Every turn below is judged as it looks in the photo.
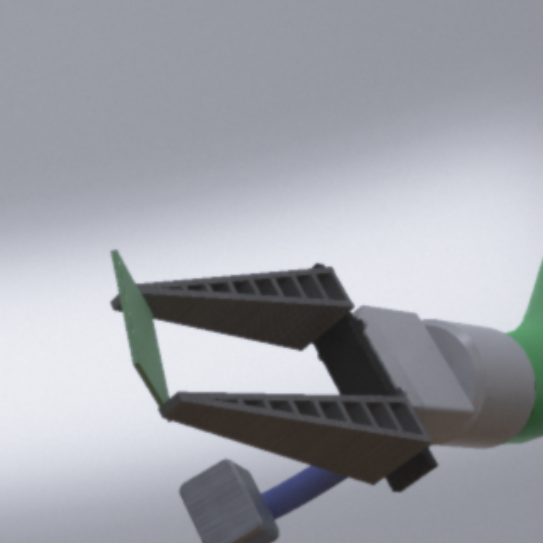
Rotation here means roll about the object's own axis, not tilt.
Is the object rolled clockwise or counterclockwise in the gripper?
clockwise
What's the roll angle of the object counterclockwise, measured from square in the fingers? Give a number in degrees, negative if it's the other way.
-12
